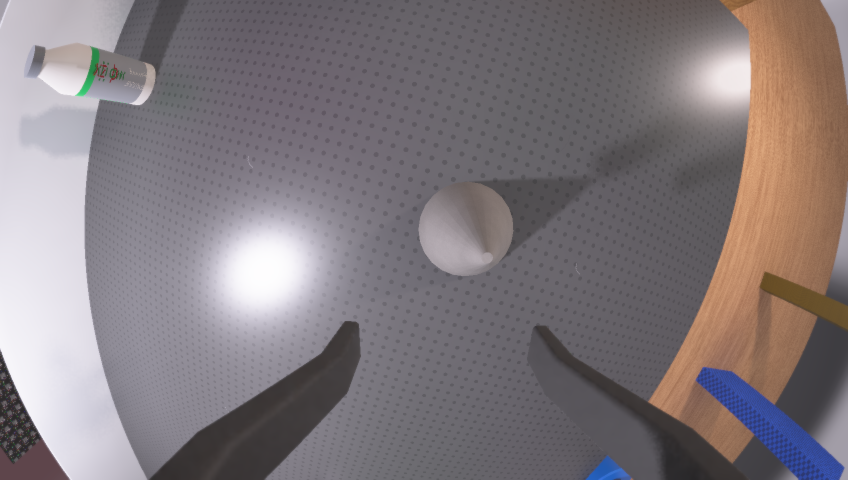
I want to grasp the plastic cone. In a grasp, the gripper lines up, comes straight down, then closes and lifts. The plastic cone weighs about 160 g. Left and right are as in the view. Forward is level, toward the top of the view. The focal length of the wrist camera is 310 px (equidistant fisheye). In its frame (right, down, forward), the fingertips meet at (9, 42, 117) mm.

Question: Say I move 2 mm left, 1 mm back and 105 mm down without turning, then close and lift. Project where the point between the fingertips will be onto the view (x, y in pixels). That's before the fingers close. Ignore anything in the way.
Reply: (434, 270)

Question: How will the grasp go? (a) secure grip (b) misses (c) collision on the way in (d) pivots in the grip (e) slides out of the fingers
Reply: c
